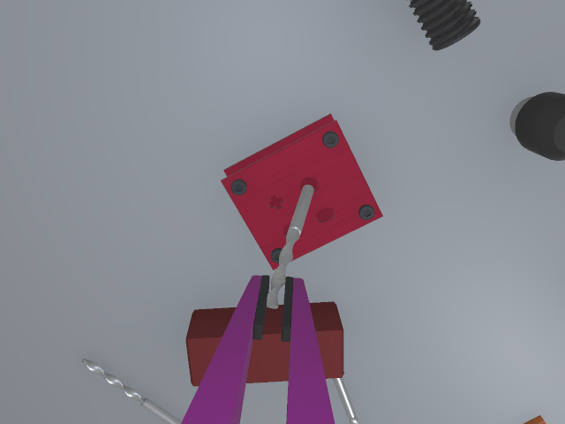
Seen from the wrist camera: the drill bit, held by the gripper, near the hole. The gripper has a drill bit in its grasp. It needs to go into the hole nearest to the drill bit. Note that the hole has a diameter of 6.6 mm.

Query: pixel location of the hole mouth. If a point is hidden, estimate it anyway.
(309, 185)
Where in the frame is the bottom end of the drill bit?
(308, 189)
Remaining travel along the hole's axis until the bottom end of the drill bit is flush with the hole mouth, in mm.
1.8 mm
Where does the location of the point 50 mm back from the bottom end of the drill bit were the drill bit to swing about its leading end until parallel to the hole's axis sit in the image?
(322, 234)
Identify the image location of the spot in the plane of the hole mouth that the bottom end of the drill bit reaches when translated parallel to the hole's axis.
(308, 187)
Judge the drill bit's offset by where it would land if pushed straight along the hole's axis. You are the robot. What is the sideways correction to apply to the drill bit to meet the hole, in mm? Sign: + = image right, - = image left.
+0.7 mm
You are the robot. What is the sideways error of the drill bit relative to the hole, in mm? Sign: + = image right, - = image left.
-0.7 mm
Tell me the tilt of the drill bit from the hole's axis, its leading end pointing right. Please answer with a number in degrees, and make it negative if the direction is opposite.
18
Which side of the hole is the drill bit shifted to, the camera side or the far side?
The far side, 0.8 mm.
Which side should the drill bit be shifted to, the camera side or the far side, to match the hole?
The camera side, 0.8 mm.
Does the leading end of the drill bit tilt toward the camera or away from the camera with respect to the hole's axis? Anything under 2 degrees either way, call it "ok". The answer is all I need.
Toward
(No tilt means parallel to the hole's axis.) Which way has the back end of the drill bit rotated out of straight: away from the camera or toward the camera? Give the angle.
Away from the camera, 10°
